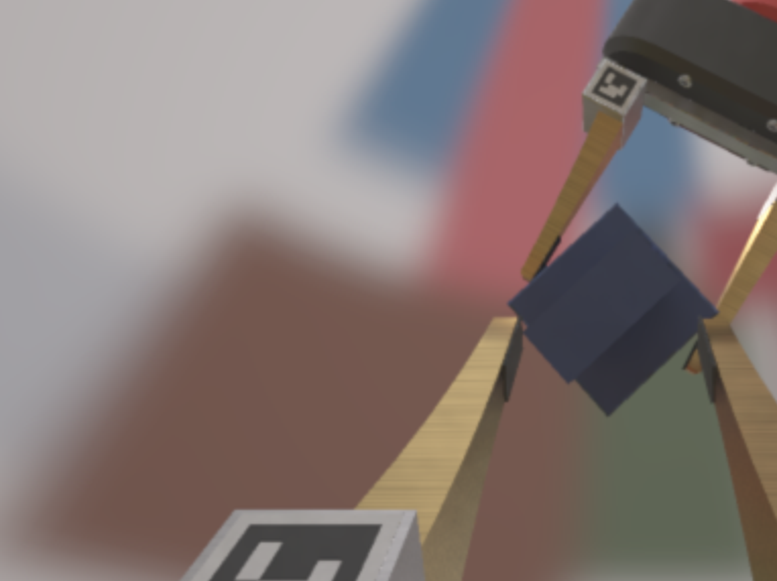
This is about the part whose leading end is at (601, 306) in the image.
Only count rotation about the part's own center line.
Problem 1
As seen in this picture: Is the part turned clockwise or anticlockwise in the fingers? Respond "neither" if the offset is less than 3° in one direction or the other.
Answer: clockwise
